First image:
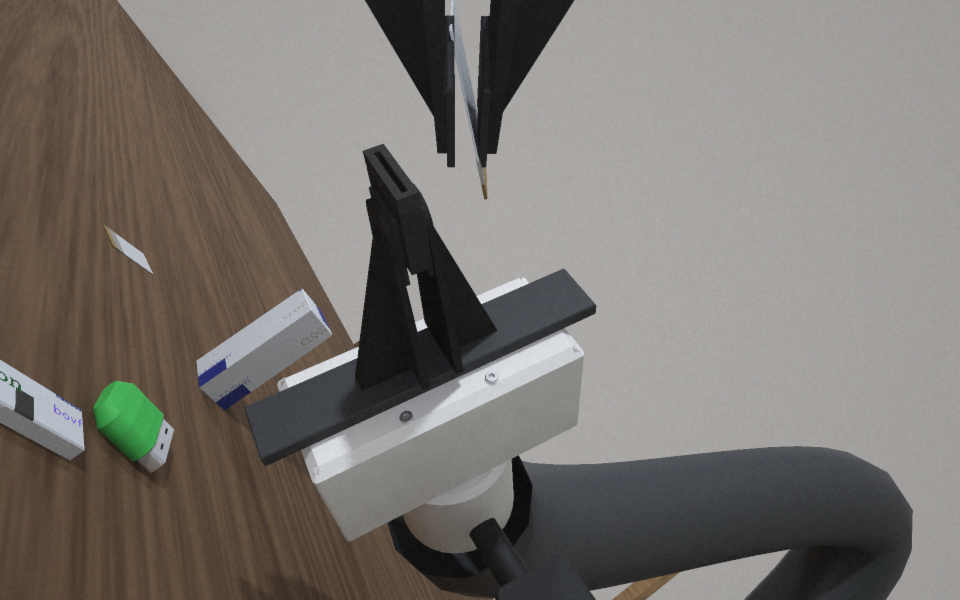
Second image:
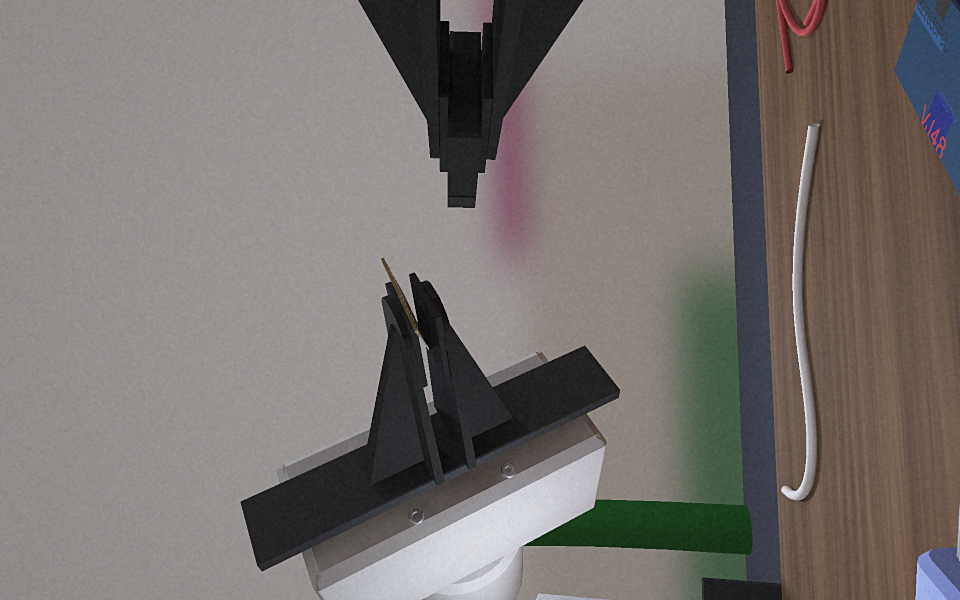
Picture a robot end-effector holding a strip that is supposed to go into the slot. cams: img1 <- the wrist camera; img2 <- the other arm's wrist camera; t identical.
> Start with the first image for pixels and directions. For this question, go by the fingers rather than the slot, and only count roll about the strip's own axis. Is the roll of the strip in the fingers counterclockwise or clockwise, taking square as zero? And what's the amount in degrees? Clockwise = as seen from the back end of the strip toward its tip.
1° clockwise

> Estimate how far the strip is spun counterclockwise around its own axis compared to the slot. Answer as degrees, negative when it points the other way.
-26

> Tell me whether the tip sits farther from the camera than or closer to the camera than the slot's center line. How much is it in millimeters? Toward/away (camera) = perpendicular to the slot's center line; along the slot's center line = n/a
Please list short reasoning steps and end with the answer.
The first image: tip at [485, 175], slot at [389, 170]
The second image: tip at [398, 294], slot at [461, 160]
Let g be the gap along the axis, d the offset away from the first image's camera, and s the offset to the right in the first image
s ≈ 23.8 mm
In the first image it looks -5.2 mm out along the axis: 0.81 g + 0.59 d - 0.05 s = -5.2
In the second image it looks 32.2 mm out along the axis: 0.53 g - 0.79 d + 0.31 s = 32.2
Solving: g = 12.0 mm, d = -23.3 mm
Answer: 23.3 mm closer

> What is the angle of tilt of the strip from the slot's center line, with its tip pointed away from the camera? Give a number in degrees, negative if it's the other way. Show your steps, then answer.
If it were straight, the strip would be seen about 52° from end-on
It's seen about 58° from end-on
Its back end leans 58 - 52 = 6° farther from the camera, so its tip points closer to the camera
Answer: -6

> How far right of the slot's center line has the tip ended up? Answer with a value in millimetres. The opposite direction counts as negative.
23.8

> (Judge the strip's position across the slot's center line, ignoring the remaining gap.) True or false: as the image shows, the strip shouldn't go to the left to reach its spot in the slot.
False
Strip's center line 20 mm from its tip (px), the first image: [469, 97]
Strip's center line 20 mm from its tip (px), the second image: [408, 309]
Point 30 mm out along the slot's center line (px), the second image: [459, 217]
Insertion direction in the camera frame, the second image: [0.05, -0.34, -0.94]
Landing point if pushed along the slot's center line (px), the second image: [395, 275]
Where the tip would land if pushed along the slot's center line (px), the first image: [487, 214]

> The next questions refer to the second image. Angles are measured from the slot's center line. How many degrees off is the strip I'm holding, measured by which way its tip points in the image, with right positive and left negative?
-4°
